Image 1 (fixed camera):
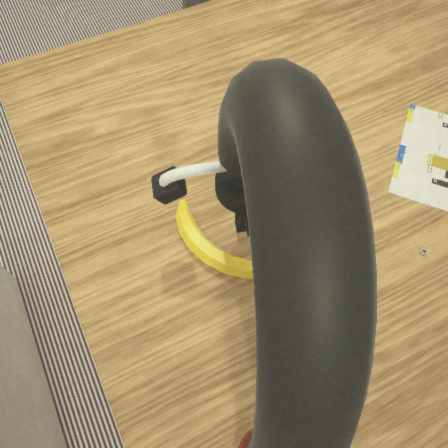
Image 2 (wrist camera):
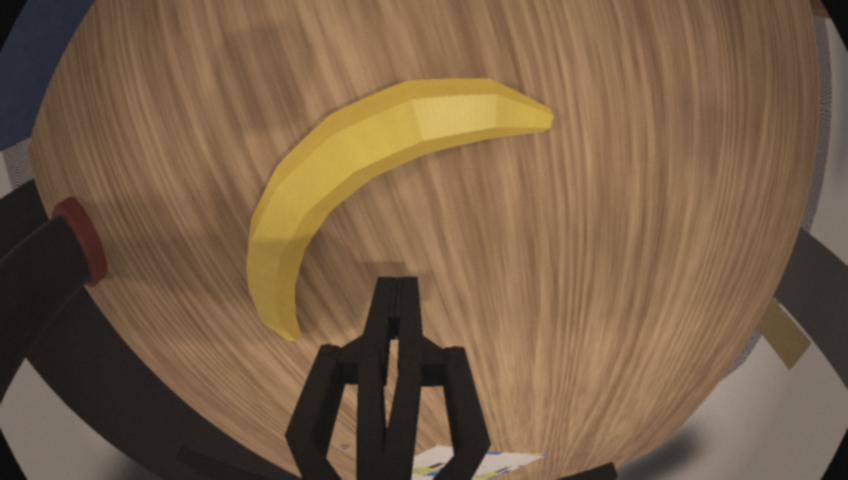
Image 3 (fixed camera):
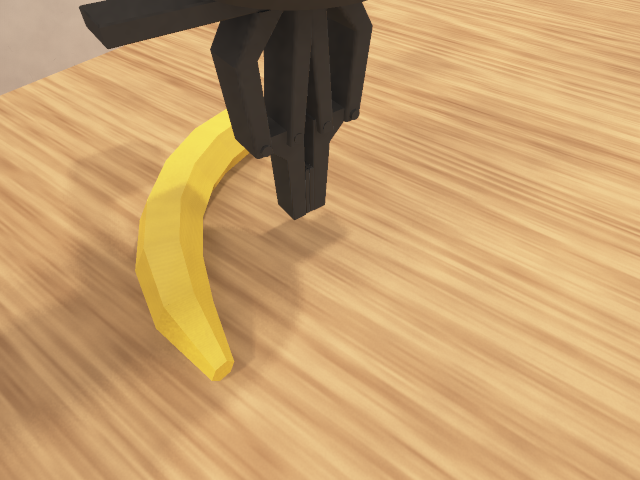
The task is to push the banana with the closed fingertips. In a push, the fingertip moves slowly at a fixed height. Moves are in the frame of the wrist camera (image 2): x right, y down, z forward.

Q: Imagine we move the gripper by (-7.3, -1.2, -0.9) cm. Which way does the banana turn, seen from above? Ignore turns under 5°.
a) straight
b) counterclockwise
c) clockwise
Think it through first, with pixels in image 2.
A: The push goes from (398, 288) to (256, 262).
In image 2, it goes mostly left.
The center of mass is at (325, 206).
The push's line passes below the center of mass.
Pushing left, below the center of mass, turns it clockwise.
Answer: c

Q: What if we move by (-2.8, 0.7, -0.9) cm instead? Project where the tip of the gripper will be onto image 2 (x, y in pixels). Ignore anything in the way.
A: (337, 306)

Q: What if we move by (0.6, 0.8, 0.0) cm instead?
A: (410, 305)
